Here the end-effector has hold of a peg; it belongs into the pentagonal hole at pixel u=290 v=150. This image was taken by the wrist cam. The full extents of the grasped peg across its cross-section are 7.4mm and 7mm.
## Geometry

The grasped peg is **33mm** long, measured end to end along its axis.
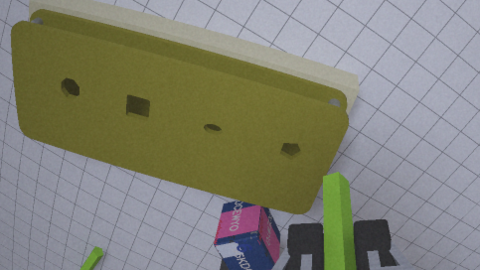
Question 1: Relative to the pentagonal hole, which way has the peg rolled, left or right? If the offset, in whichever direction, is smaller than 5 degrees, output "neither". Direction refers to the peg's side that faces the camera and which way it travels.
left
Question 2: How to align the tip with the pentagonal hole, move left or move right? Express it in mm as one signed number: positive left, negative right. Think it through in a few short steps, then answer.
Tip at x=334, y=182, pentagonal hole at x=290, y=150
Gap along the axis ≈ 41.5 mm
Pushed straight in, it lands at x=332, y=104
Its miss has a component of 39.0 px right
Scale that way ≈ 2.69 px/mm
Offset = 39.0 / 2.69 = 14.5 mm
Answer: 14.5
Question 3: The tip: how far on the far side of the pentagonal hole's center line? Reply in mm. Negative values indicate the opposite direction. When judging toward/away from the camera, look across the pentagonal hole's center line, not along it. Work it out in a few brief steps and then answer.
Tip at x=334, y=182, pentagonal hole at x=290, y=150
Gap along the axis ≈ 41.5 mm
Pushed straight in, it lands at x=332, y=104
Its miss has a component of 47.8 px towards the camera
Scale that way ≈ 2.23 px/mm
Offset = 47.8 / 2.23 = 21.4 mm
Answer: -21.4
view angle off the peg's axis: 41 degrees
